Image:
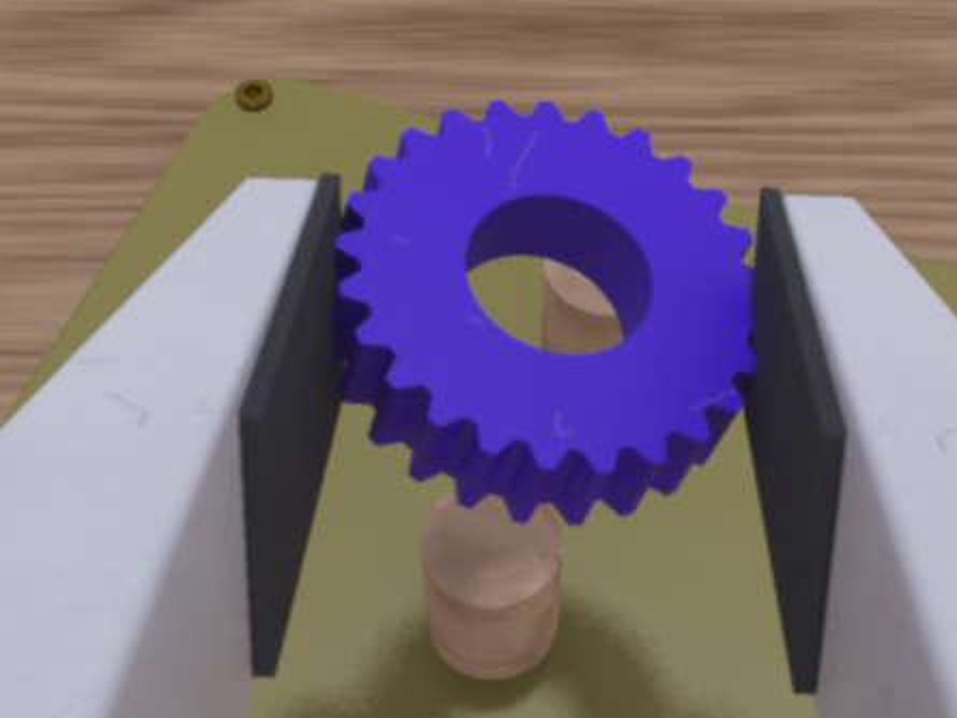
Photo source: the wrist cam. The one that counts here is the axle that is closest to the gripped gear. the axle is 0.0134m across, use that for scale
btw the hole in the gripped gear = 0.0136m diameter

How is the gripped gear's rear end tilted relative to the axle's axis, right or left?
Right
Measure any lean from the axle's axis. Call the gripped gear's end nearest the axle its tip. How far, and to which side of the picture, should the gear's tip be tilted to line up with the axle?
13° to the right
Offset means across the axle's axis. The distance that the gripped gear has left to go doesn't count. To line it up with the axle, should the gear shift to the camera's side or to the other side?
the other side
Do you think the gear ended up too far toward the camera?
Yes
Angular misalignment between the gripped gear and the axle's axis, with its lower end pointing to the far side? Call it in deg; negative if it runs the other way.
1
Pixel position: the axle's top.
[491, 531]
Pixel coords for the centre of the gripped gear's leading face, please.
[534, 331]
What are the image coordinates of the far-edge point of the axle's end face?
[491, 486]
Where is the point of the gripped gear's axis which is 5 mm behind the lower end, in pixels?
[550, 294]
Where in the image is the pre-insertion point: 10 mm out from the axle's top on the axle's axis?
[490, 478]
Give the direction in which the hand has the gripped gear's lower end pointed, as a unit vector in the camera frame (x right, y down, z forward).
[-0.24, 0.59, 0.77]
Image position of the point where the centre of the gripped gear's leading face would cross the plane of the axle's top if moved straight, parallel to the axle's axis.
[529, 565]
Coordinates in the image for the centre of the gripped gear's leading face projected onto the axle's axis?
[487, 292]
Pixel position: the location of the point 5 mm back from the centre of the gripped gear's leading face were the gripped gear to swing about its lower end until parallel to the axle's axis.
[535, 292]
